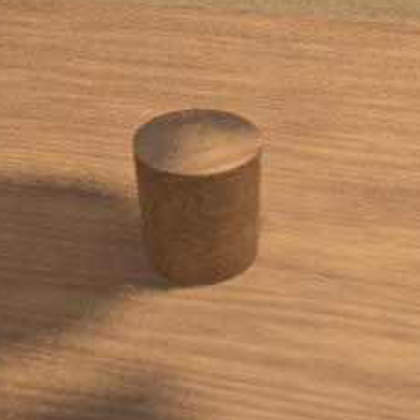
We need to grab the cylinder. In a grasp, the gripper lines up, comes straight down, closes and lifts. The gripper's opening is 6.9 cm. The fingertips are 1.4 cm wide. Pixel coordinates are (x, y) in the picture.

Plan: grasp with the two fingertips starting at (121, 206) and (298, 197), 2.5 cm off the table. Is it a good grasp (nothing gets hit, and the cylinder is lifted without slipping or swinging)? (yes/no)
yes
